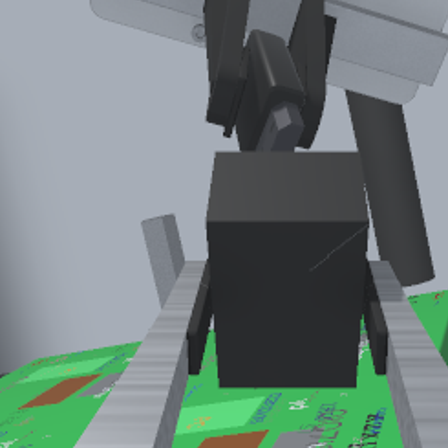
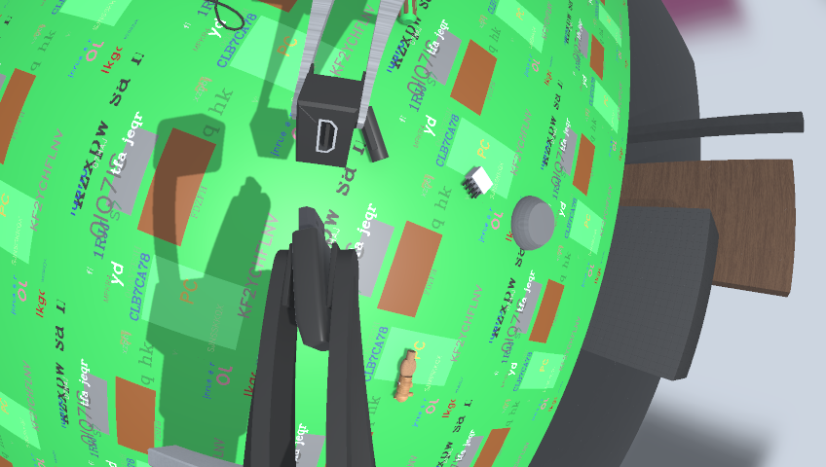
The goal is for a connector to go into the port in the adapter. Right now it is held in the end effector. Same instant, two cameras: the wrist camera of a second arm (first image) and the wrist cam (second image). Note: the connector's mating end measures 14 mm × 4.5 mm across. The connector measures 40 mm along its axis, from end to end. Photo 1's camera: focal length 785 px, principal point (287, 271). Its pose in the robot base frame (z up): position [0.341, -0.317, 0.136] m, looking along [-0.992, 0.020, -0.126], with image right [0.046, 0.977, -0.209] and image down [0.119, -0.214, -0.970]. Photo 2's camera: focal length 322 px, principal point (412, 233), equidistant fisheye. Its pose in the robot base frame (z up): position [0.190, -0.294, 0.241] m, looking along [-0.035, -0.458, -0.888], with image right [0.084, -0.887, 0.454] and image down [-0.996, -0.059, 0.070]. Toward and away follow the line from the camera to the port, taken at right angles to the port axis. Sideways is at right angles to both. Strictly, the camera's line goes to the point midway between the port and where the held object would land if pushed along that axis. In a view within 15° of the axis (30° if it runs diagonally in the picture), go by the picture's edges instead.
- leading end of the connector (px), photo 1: (280, 155)
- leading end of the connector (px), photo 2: (312, 217)
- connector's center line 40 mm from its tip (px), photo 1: (253, 62)

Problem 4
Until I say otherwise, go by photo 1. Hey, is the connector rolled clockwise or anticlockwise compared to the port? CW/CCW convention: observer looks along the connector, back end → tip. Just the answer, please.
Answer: anticlockwise

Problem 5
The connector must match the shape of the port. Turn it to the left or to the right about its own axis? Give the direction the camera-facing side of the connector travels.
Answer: left
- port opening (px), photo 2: (326, 137)
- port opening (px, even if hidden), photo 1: (279, 228)
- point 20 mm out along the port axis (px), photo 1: (280, 161)
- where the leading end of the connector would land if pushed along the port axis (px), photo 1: (279, 255)

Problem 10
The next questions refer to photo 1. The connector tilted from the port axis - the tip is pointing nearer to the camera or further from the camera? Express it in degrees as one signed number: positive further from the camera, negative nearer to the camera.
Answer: 1
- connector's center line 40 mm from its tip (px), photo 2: (322, 344)
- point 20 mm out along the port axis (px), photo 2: (318, 179)
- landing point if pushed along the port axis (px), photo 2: (325, 147)

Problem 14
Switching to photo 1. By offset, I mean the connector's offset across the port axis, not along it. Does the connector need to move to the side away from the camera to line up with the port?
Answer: No

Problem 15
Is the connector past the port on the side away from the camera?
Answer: Yes
